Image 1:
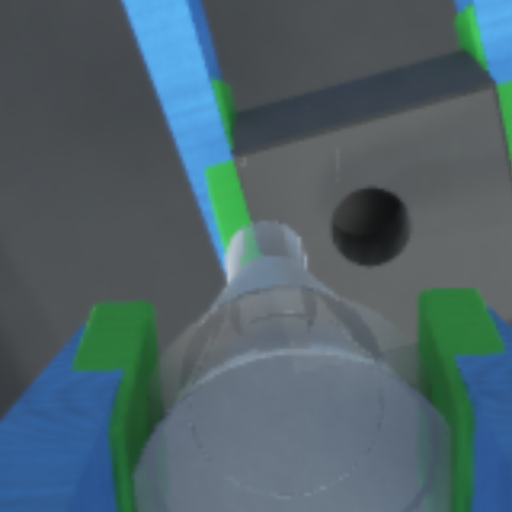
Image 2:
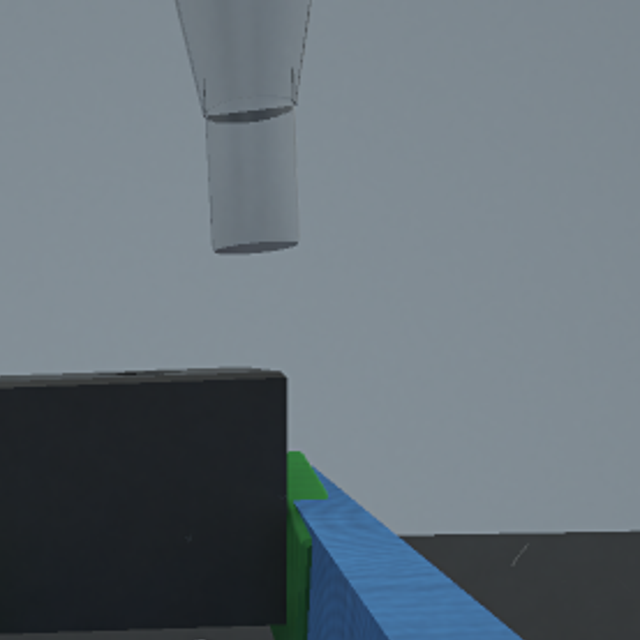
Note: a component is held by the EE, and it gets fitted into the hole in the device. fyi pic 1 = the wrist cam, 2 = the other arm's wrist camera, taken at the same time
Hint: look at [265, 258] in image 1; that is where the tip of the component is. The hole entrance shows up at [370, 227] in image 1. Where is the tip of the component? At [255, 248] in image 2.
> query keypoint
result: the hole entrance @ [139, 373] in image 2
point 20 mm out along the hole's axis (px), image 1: [385, 282]
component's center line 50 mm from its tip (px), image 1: [296, 477]
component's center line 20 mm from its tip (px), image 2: [245, 26]
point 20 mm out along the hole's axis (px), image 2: [133, 169]
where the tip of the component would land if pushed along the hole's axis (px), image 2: [256, 369]
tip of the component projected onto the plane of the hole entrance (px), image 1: [265, 227]
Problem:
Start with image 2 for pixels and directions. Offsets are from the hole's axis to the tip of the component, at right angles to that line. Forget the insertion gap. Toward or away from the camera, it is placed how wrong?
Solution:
Too much toward the camera
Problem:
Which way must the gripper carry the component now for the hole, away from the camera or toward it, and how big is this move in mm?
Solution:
Away from the camera, 2 mm.
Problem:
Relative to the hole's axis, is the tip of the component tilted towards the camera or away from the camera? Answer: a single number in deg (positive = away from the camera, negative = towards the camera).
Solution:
-2
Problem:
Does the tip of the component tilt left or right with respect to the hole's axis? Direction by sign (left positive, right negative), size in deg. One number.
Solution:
-2
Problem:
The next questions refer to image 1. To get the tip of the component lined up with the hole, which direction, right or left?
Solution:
right
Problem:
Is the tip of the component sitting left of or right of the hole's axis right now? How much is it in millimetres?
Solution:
left, 12 mm
